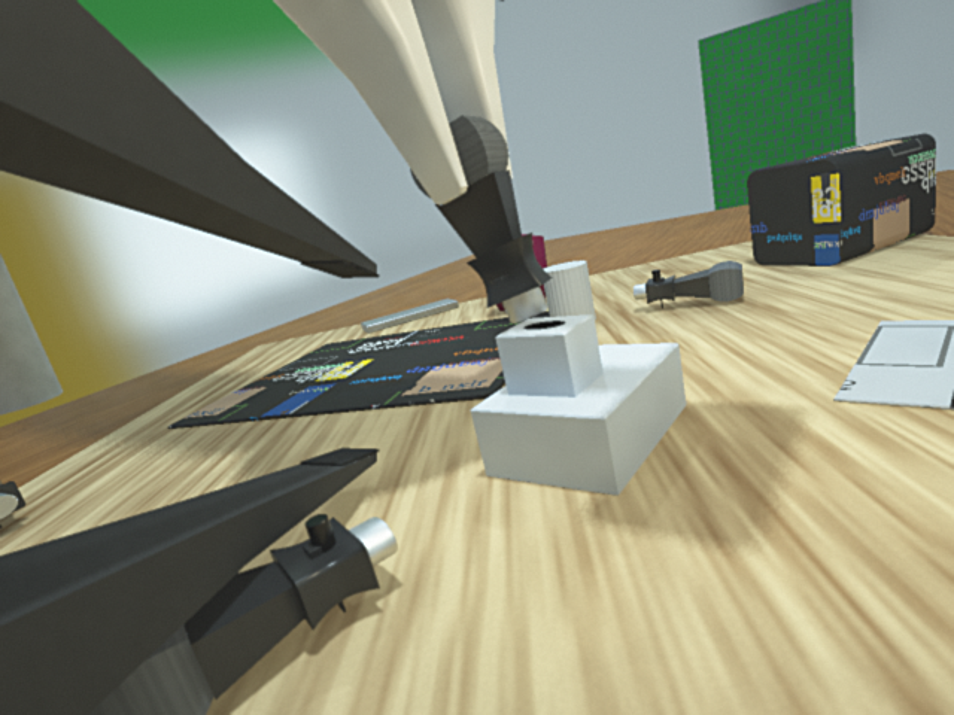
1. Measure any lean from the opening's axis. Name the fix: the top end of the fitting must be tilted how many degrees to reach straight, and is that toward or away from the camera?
5 degrees toward the camera

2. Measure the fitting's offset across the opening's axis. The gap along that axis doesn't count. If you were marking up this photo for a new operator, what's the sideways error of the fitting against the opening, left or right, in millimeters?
Left, 3 mm

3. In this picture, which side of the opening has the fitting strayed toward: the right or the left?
It has strayed toward the left.

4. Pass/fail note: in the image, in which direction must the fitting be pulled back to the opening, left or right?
Right

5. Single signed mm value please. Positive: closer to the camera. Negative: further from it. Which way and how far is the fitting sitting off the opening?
-6

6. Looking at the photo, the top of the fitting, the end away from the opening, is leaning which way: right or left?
left
